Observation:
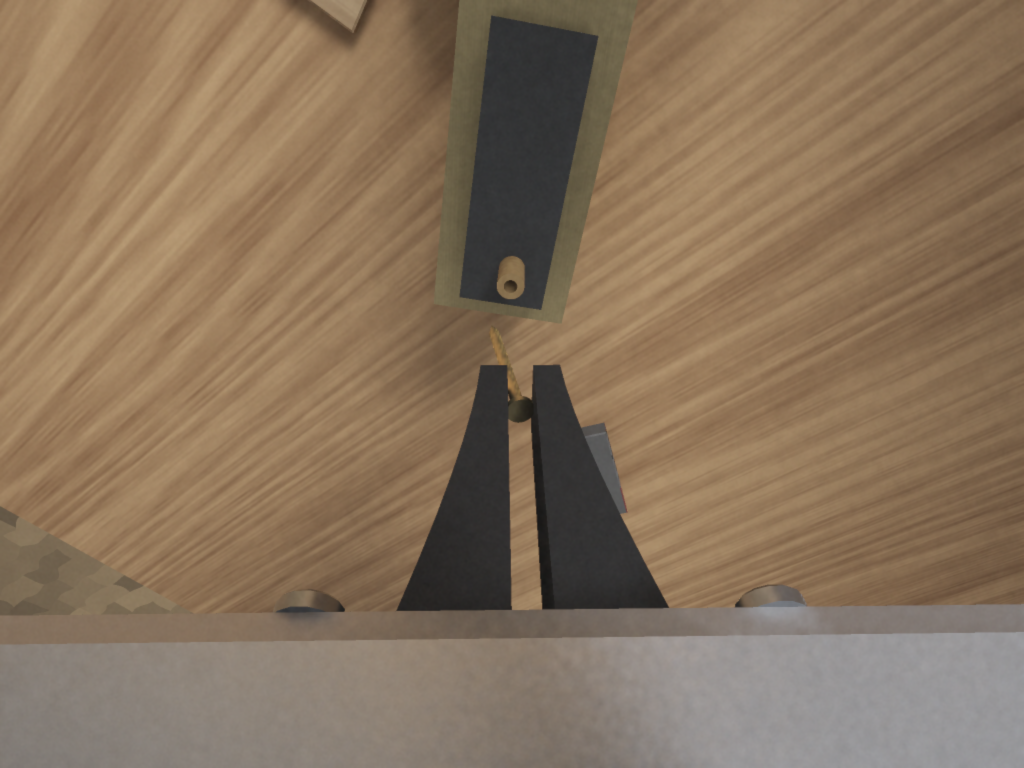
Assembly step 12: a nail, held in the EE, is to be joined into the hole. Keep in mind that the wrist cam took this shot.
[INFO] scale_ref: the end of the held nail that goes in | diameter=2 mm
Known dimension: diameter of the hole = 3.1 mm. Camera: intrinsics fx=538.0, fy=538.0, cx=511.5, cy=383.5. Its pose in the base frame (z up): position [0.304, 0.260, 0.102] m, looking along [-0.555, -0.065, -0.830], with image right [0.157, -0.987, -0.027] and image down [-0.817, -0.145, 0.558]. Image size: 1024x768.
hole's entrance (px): [510, 286]
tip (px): [491, 326]
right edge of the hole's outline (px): [517, 287]
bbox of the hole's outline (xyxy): [503, 280, 517, 292]
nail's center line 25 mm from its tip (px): [516, 398]
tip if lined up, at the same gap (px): [508, 320]
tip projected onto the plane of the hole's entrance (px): [496, 292]
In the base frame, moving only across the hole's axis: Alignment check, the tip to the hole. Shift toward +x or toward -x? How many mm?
+x, 2 mm
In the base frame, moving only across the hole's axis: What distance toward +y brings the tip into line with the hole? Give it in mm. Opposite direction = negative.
-3
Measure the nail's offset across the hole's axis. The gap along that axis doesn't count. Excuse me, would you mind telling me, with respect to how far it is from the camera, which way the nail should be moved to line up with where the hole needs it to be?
Nearer the camera
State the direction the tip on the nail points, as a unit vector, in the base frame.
[-0.03, 0.21, -0.98]
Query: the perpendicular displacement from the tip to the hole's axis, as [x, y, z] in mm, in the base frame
[1.8, -3.0, 0.0]
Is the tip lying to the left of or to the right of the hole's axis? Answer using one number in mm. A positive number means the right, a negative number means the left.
-3
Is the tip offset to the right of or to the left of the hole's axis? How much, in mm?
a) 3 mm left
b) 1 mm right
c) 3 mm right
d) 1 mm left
a
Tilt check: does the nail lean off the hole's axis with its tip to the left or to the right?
left
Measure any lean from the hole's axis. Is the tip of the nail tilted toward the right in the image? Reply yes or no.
no
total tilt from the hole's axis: 12°
